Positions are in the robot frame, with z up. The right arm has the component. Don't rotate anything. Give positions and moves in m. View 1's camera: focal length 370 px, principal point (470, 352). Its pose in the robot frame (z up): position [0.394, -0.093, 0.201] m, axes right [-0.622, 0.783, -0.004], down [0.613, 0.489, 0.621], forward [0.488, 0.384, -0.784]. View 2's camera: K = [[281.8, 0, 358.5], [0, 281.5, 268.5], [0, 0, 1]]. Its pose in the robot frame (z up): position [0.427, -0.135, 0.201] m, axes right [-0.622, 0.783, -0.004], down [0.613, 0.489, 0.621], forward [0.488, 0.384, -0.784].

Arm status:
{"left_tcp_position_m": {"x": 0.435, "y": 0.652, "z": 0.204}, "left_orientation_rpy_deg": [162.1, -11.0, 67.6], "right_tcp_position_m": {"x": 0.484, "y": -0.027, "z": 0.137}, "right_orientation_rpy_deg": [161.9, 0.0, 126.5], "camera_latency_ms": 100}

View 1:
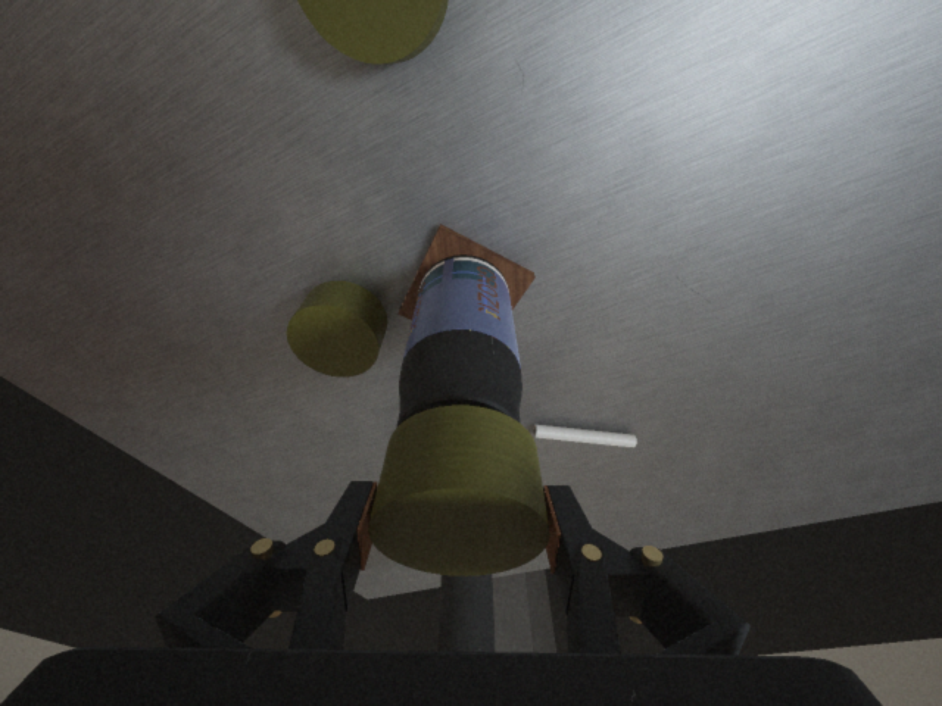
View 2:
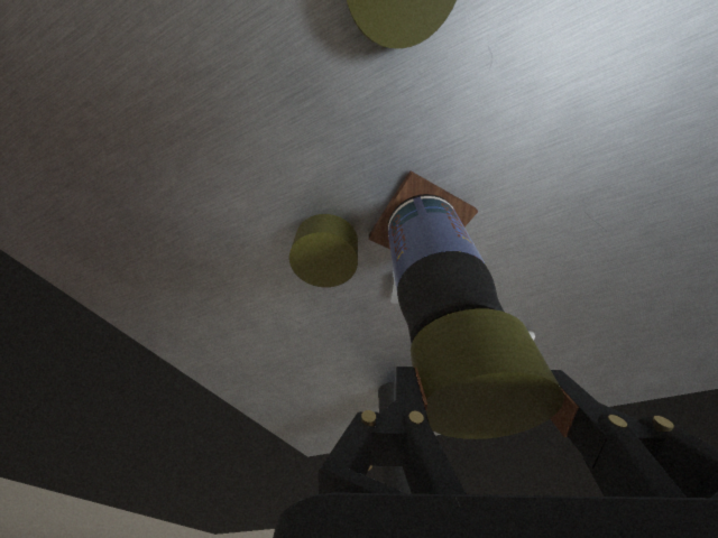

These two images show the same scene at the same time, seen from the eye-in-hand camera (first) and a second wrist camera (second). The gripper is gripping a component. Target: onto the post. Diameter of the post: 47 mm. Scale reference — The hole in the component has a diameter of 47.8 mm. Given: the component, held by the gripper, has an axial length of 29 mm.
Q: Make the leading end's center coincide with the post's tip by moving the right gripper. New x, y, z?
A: {"x": 0.486, "y": -0.028, "z": 0.130}
